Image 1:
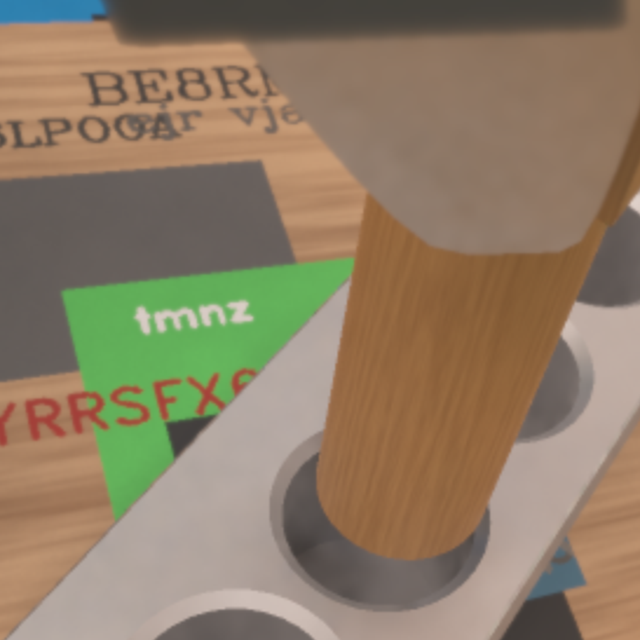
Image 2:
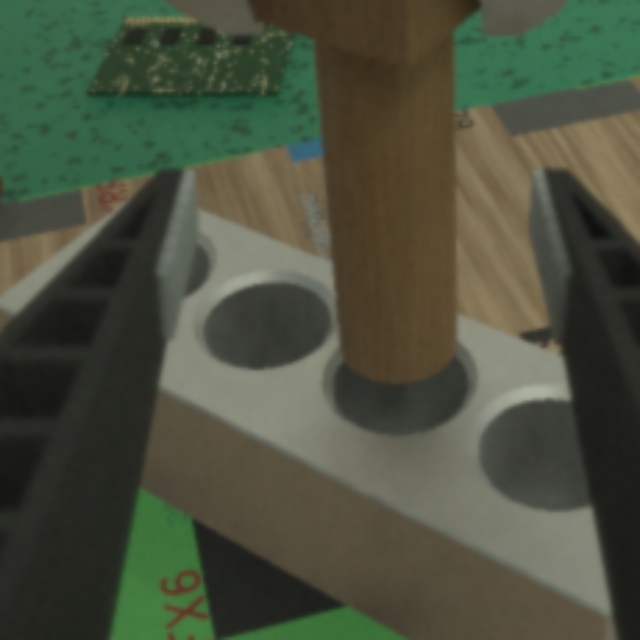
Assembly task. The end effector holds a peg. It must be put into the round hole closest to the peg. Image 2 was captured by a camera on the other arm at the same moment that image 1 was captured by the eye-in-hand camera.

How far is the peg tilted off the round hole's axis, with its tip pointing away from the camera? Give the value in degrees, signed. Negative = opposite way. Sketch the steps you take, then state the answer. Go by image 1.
Tip at [401, 489]
50 mm back along its center line: [467, 268]
If it were straight, that would be at [468, 264]
The difference has a component of 3.9 px closer to the camera
At about 6.57 px/mm, that's 3.9 / 6.57 = 0.6 mm
Its back end leans asin(0.6 / 50) = 1° that way, so its tip points farther from the camera
Final answer: +1
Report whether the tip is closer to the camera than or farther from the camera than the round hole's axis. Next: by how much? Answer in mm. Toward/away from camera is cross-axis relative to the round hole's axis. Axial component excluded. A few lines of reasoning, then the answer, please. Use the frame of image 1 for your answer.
Image 1: tip at [401, 489], round hole at [382, 511]
Image 2: tip at [398, 347], round hole at [399, 377]
Let g be the gap along the axis, d the offset away from image 1's camera, and s the offset to the right in image 1
s ≈ 1.8 mm
In image 1 it looks 3.8 mm out along the axis: 0.51 g + 0.86 d - 0.01 s = 3.8
In image 2 it looks 6.2 mm out along the axis: 0.71 g + 0.21 d + 0.67 s = 6.2
Solving: g = 6.9 mm, d = 0.3 mm
Final answer: 0.3 mm farther
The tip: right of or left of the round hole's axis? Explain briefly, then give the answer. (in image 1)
Tip at [401, 489], round hole at [382, 511]
Gap along the axis ≈ 6.9 mm
Pushed straight in, it lands at [394, 512]
Its miss has a component of 11.9 px right
Scale that way ≈ 6.66 px/mm
Offset = 11.9 / 6.66 = 1.8 mm
Final answer: right
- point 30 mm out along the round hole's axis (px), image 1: [414, 398]
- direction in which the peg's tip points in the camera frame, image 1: [-0.26, 0.51, 0.82]
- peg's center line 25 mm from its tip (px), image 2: [394, 256]
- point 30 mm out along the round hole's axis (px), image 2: [392, 269]
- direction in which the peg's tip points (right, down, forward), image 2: [0.05, 0.81, 0.59]
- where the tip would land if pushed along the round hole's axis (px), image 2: [400, 371]
